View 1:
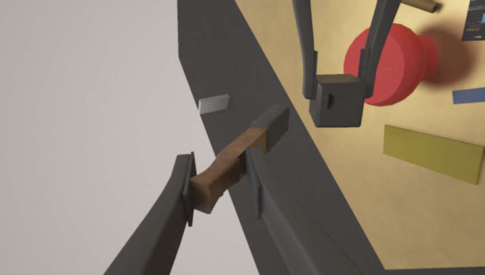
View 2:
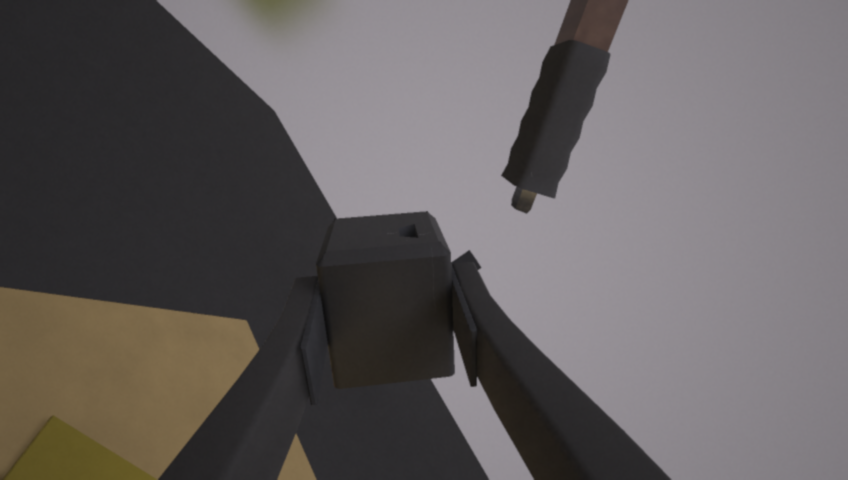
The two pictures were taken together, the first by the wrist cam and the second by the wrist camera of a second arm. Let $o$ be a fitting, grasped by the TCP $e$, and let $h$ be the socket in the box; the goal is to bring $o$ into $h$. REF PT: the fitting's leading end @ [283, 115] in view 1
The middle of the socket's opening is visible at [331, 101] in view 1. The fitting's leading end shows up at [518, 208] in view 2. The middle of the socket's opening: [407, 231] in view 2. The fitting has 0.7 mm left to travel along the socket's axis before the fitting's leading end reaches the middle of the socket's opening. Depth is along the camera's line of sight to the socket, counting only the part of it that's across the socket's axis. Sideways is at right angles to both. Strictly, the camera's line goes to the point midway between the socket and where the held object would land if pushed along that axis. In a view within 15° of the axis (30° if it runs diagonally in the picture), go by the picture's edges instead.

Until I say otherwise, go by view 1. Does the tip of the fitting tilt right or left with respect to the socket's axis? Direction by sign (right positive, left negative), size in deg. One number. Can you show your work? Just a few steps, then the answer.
Tip at [283, 115]
50 mm back along its center line: [249, 147]
If it were straight, that would be at [287, 150]
The difference has a component of 34.1 px left
At about 2.11 px/mm, that's 34.1 / 2.11 = 16.2 mm
Its rear end leans asin(16.2 / 50) = 19° that way, so its tip points right
Answer: 19
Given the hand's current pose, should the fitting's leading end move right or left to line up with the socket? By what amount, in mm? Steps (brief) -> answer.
Tip at [283, 115], socket at [331, 101]
Gap along the axis ≈ 0.7 mm
Pushed straight in, it lands at [283, 115]
Its miss has a component of 49.4 px left
Scale that way ≈ 1.66 px/mm
Offset = 49.4 / 1.66 = 29.8 mm
Answer: right, 29.8 mm
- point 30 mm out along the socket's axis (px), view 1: [343, 117]
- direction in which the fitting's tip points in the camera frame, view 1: [0.45, -0.38, 0.81]
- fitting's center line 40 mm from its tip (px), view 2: [580, 45]
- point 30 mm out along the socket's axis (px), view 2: [398, 95]
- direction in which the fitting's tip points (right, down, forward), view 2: [-0.30, 0.91, 0.28]
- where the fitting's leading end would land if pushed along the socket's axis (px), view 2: [517, 211]
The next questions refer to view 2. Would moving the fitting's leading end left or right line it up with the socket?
left
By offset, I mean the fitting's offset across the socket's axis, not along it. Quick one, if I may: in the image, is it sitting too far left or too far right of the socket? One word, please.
right
